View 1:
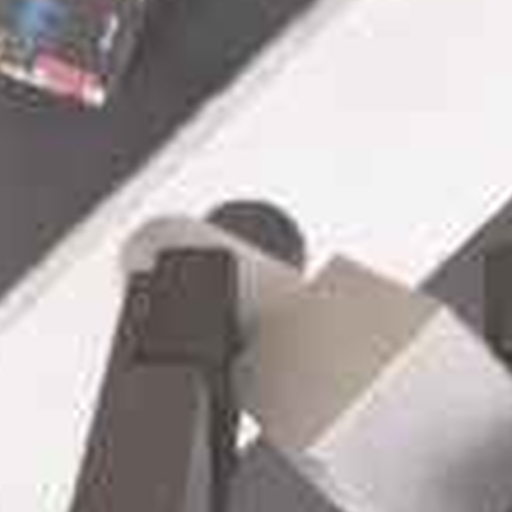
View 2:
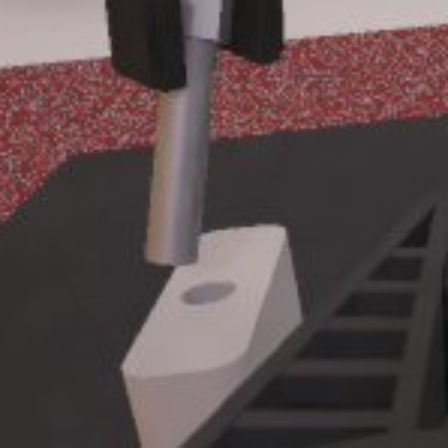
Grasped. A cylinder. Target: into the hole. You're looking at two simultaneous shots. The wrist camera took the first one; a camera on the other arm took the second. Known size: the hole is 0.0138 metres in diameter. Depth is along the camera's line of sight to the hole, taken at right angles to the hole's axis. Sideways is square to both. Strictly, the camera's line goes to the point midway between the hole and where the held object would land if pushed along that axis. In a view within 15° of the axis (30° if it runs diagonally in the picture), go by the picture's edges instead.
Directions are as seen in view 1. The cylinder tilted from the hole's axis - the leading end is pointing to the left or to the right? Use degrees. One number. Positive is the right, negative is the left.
-19

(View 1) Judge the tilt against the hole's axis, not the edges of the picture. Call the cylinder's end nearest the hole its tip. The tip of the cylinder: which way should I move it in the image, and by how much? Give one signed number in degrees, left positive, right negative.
-19°

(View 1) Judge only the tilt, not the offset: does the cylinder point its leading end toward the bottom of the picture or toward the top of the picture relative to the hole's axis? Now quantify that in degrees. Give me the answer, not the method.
1° up

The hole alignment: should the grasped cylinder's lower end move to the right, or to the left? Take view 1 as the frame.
right

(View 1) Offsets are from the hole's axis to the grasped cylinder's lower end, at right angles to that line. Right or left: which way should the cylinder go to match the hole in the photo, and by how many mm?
Right, 7.7 mm

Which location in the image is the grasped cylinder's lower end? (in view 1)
[170, 268]

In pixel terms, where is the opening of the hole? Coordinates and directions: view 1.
[247, 257]

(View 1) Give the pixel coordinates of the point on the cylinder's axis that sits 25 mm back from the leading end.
[233, 309]

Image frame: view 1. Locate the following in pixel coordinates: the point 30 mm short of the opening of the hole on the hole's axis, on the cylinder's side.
[233, 302]

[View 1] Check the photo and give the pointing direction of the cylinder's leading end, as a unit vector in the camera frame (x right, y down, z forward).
[-0.32, -0.08, 0.94]

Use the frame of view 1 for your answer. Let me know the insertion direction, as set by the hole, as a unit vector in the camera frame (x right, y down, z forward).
[0.00, -0.07, 1.00]

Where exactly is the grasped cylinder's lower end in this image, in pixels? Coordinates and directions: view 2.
[171, 260]

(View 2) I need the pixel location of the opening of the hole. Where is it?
[208, 292]

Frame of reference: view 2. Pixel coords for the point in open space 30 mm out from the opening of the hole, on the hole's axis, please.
[185, 185]

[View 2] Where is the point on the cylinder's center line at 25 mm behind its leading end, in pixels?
[180, 162]

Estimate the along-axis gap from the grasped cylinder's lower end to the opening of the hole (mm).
12.3

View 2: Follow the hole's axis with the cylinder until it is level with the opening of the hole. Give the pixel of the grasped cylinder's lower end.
[181, 303]

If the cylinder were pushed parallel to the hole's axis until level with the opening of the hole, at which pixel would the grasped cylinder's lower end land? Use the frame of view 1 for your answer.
[179, 251]

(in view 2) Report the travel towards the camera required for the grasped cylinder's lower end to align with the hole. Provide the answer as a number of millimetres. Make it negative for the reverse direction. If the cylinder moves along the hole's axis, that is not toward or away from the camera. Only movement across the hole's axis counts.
-3.3

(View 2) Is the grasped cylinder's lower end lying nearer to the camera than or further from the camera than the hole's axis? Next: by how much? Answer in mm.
3.3 mm nearer
